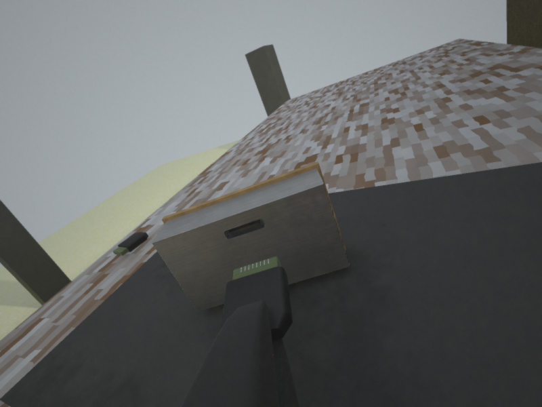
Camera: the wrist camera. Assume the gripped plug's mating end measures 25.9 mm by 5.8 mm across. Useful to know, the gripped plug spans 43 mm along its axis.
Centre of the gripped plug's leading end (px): (256, 266)
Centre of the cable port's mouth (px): (244, 229)
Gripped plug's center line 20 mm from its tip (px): (256, 295)
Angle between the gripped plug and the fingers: 5°
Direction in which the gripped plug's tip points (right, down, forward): [-0.04, -0.51, 0.86]
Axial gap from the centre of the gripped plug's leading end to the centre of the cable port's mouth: 32.1 mm
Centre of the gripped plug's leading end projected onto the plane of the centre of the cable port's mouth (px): (259, 235)
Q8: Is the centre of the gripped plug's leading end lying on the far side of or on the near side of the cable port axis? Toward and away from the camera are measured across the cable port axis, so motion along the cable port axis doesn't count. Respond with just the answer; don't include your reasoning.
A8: Far side
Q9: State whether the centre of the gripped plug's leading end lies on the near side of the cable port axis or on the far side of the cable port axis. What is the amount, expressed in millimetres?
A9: Far side, 3.2 mm
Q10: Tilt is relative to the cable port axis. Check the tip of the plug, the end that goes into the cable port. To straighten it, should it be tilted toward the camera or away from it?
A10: Away from it
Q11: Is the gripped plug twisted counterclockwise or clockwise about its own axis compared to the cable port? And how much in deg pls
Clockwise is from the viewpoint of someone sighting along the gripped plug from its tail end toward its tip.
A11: 0°
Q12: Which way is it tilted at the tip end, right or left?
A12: left
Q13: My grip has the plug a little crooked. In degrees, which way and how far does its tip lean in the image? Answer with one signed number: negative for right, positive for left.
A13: 3°
